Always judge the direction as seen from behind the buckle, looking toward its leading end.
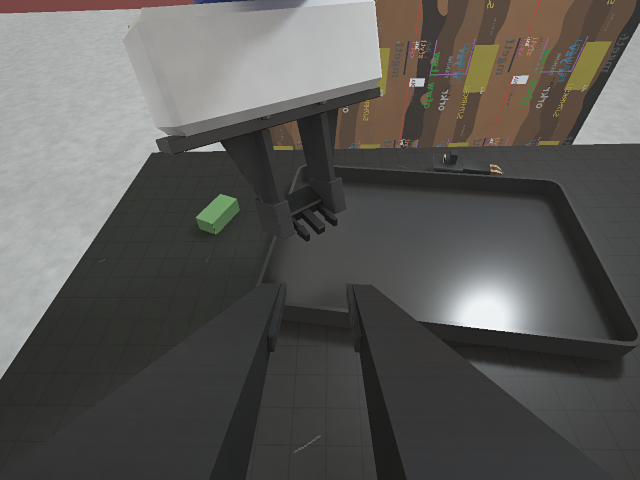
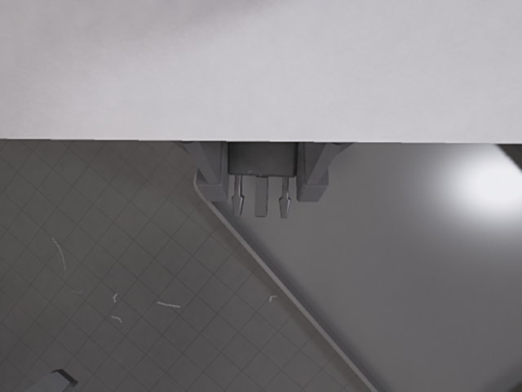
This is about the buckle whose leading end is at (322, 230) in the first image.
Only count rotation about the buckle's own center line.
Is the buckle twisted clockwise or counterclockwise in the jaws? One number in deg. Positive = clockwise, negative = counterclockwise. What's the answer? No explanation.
6

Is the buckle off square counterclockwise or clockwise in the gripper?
clockwise
